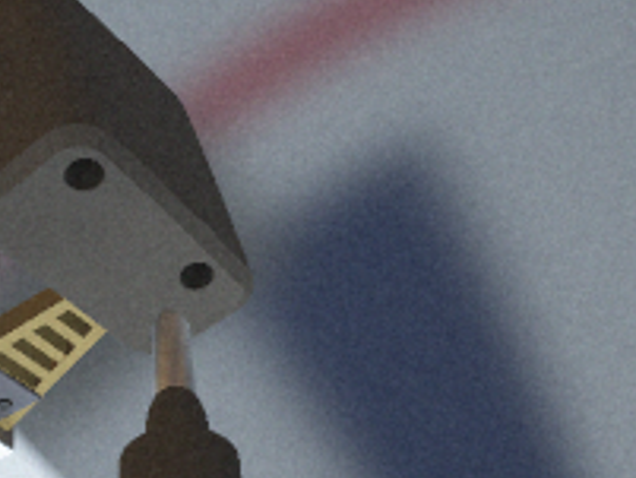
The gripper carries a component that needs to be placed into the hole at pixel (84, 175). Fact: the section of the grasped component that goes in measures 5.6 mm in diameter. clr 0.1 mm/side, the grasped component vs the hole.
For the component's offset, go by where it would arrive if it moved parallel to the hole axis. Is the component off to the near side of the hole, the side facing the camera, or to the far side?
far
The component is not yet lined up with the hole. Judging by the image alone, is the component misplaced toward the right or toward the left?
Toward the right
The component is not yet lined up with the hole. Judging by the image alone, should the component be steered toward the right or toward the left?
Toward the left
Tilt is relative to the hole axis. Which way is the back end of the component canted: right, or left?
It's canted left.
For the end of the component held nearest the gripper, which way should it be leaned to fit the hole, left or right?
right
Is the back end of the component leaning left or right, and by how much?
Left, 7°
